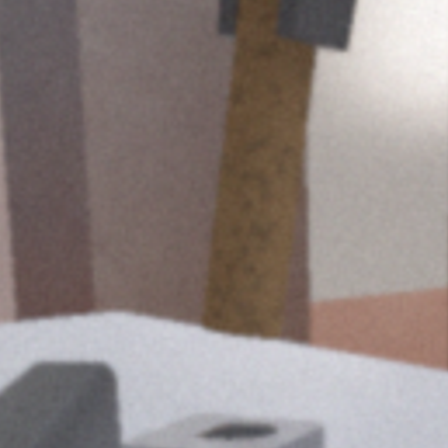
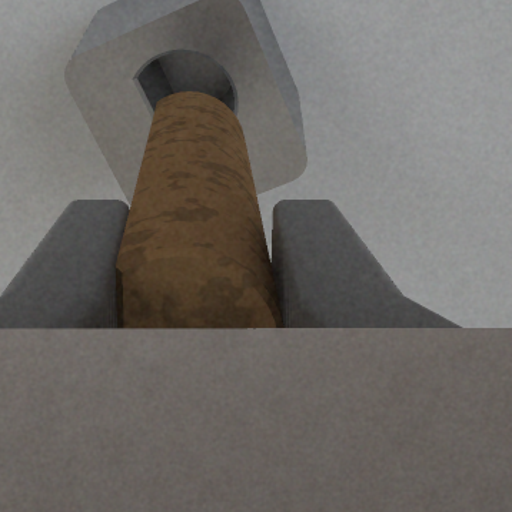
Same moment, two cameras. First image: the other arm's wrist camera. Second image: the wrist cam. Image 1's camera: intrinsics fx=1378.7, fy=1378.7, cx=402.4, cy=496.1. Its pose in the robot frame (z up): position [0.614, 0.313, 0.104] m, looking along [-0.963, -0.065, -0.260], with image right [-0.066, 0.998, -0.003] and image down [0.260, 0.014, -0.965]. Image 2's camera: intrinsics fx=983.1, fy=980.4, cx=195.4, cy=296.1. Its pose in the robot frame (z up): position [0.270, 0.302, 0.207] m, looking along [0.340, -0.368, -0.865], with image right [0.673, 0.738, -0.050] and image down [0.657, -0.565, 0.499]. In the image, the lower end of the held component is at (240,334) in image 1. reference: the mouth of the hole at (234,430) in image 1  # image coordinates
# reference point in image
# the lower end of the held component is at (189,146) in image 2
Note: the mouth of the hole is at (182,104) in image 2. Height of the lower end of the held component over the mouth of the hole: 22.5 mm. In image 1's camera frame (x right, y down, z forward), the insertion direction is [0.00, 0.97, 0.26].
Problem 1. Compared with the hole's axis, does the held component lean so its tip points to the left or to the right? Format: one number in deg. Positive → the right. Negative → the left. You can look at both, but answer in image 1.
-9

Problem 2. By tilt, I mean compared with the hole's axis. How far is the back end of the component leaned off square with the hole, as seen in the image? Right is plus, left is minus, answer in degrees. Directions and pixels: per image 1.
9°

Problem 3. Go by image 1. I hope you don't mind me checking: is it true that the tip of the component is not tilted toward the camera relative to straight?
No

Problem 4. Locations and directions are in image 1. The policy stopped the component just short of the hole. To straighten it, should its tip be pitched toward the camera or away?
Its tip should be pitched away from the camera.

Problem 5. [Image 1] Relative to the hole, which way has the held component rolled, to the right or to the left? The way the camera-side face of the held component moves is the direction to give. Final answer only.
left

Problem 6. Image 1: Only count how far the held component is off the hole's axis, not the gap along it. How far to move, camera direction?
1.6 mm away from the camera.

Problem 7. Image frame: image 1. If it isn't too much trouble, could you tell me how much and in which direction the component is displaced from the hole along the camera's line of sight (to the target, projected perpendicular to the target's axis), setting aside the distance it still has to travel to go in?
1.6 mm toward the camera

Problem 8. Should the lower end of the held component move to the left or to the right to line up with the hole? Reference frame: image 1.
left
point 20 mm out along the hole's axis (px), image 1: (231,344)
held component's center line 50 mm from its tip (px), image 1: (268,106)
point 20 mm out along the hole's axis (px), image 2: (175,144)
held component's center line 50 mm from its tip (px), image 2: (184,238)
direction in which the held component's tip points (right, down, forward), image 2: [0.00, -0.35, 0.94]
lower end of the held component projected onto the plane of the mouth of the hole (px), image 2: (196,101)
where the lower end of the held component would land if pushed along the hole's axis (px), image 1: (243,431)
